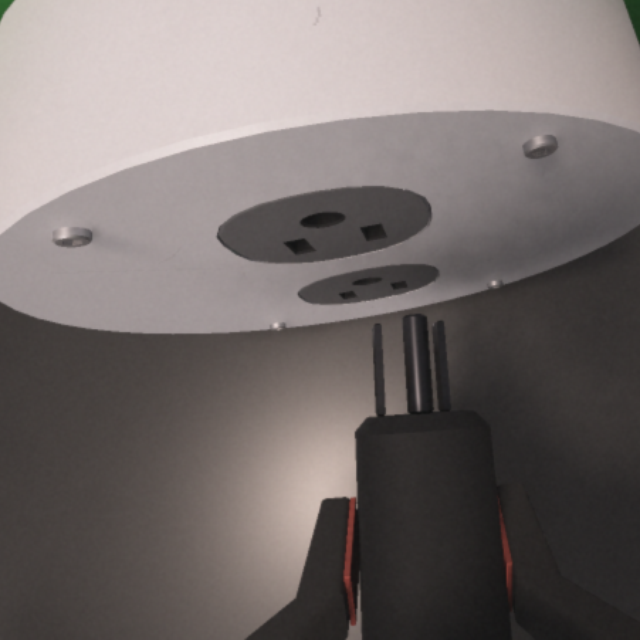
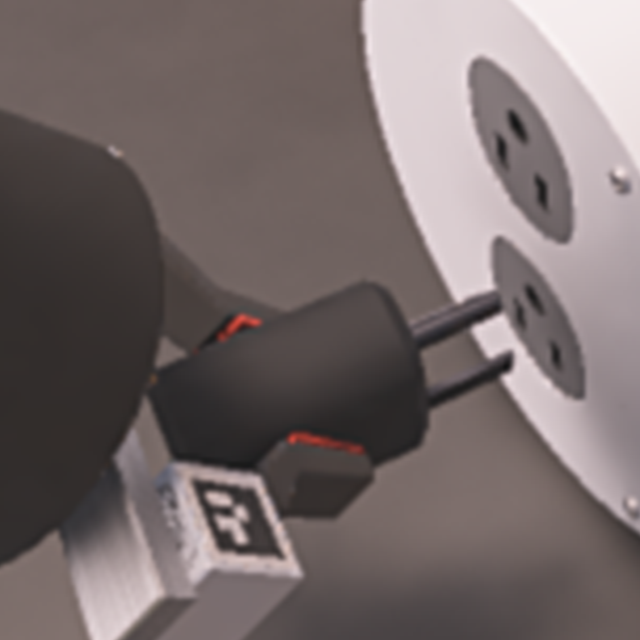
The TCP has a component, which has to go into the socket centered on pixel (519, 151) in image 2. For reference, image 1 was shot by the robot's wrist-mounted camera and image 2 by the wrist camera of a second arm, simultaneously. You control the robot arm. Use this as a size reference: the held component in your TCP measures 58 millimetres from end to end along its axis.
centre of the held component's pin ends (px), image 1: (410, 320)
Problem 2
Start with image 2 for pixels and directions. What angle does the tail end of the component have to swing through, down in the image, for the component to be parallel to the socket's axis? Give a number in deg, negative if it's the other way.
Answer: 5
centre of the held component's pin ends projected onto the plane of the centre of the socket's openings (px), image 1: (399, 260)
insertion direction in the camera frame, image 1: [-0.18, -0.93, 0.32]
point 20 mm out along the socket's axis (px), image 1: (348, 357)
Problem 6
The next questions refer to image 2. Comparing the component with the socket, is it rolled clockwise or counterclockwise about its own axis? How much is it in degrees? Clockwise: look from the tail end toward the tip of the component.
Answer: 12° clockwise
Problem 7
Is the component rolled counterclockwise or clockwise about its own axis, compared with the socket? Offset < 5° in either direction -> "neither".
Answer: clockwise
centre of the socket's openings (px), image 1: (330, 231)
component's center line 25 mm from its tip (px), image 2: (366, 377)
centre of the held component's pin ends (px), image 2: (498, 317)
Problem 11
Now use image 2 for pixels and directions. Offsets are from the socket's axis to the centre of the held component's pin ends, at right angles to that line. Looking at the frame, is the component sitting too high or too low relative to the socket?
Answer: Too low
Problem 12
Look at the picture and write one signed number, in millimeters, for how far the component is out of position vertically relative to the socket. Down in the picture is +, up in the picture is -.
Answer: +23.6 mm
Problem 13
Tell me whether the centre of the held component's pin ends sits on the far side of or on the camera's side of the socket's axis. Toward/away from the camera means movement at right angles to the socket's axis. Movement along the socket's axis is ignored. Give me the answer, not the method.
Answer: far side
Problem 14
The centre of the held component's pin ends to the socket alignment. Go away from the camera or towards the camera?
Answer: towards
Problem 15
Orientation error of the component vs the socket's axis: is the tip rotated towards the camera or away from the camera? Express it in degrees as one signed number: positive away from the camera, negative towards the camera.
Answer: -4
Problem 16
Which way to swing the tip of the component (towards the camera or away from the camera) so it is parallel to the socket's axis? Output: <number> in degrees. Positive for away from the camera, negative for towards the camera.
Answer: 4
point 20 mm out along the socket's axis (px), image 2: (418, 203)
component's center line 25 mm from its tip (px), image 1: (419, 456)
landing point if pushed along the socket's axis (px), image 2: (556, 284)
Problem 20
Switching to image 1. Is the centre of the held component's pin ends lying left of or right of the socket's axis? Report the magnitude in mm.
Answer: 11.4 mm right
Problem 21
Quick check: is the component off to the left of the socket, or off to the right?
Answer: It's off to the right.
